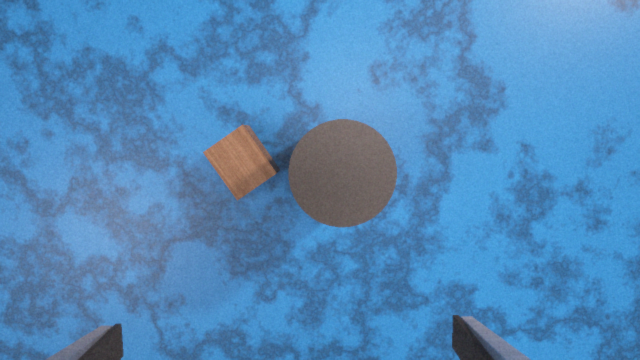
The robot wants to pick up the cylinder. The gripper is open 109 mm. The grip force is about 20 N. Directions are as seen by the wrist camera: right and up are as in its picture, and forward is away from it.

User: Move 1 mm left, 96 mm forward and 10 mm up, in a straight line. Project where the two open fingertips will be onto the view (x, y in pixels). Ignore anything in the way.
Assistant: [198, 258] and [397, 253]

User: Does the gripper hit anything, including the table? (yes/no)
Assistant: no
